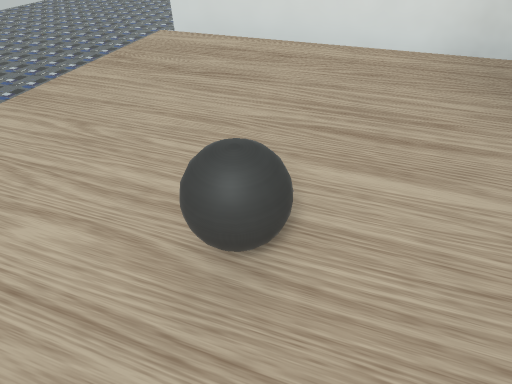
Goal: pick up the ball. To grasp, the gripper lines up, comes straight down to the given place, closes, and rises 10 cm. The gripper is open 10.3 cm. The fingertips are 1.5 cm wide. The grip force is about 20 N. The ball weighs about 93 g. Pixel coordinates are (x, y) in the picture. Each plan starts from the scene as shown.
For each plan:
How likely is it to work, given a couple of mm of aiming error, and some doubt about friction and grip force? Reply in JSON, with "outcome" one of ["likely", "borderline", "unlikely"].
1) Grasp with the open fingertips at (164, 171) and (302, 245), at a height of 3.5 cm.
{"outcome": "likely"}
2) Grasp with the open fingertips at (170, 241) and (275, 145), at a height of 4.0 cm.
{"outcome": "likely"}
